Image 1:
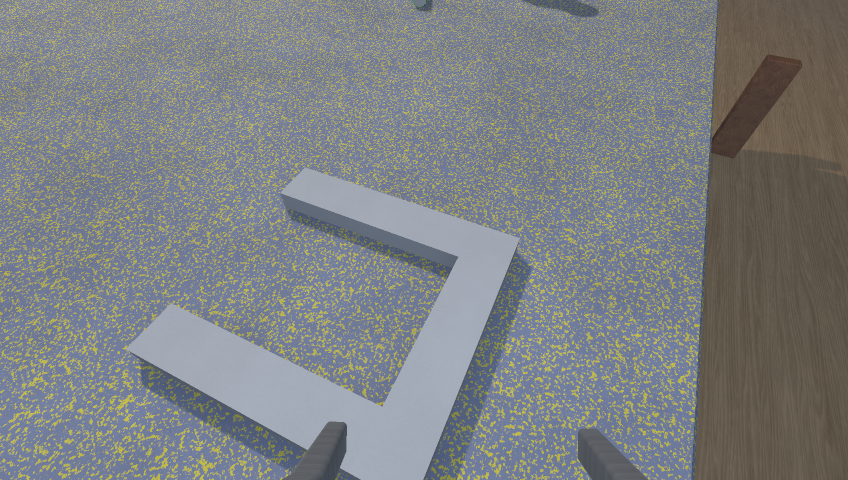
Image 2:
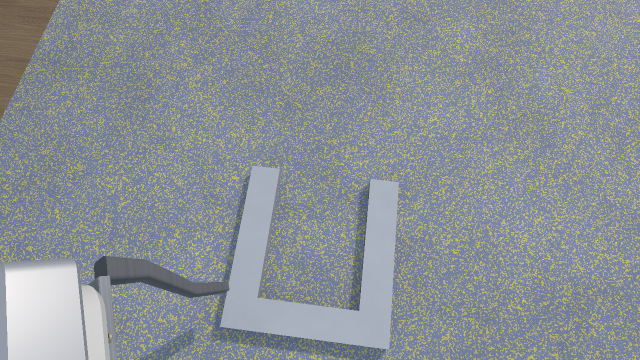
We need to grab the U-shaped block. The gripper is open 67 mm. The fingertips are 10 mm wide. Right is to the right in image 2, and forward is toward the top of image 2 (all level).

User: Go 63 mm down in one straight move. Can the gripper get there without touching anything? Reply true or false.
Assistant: false
